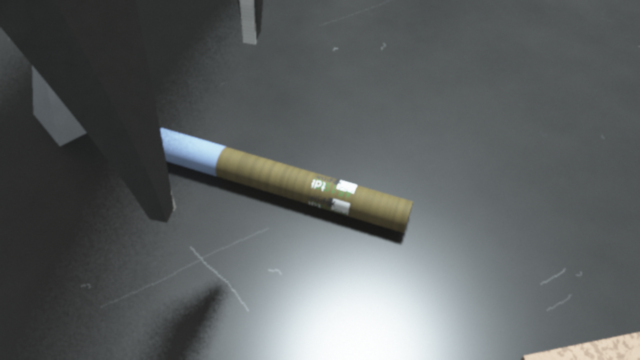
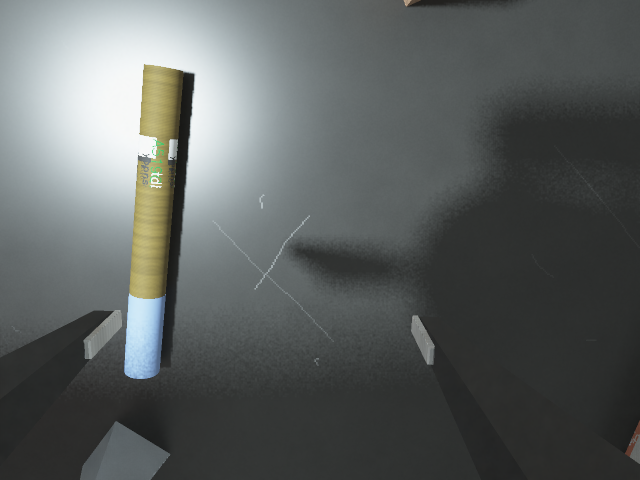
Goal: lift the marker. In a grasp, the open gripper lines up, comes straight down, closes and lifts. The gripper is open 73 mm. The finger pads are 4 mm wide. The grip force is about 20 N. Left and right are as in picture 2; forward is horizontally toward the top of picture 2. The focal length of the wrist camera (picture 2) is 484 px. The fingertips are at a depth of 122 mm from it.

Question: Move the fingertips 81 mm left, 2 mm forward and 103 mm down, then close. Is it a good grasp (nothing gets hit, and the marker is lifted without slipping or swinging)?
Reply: Yes.
